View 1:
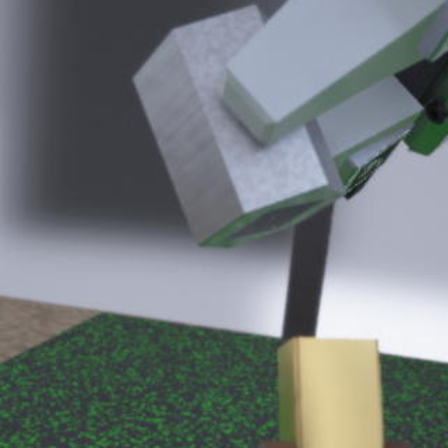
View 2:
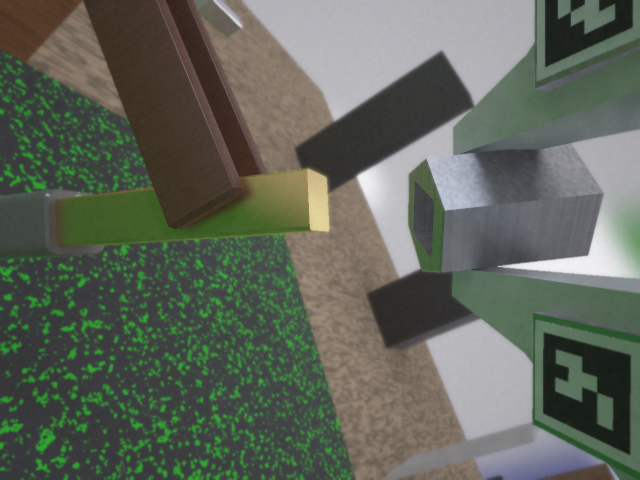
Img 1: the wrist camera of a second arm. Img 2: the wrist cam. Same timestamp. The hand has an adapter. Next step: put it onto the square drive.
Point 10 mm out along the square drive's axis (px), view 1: [323, 280]
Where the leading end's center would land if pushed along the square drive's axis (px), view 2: [329, 225]
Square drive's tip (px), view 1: [325, 344]
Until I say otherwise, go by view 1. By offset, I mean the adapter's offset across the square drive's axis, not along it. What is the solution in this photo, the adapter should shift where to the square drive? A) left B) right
B
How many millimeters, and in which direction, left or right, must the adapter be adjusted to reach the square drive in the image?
8 mm, right
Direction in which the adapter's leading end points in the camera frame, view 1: [0.36, 0.93, -0.08]
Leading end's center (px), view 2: [422, 218]
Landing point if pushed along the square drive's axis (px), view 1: [276, 348]
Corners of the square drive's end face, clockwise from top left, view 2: [307, 167], [326, 177], [329, 231], [310, 230]
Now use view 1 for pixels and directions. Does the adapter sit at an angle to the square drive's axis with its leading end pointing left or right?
Right
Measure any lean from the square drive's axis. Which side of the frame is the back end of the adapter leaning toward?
Left
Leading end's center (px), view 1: [273, 220]
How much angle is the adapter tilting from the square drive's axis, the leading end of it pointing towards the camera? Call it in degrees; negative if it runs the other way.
-9
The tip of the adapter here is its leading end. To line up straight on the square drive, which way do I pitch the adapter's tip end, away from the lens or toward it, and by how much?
Toward the lens, 9°
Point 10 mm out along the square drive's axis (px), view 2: [363, 197]
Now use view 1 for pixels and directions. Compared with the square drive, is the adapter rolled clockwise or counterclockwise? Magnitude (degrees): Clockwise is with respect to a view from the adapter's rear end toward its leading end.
Counterclockwise, 29°
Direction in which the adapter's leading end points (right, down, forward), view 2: [-0.99, 0.11, -0.03]
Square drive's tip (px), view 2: [319, 201]
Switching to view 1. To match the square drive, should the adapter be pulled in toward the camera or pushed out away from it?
Pulled in
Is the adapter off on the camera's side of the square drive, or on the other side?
the other side
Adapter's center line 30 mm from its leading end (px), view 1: [208, 55]
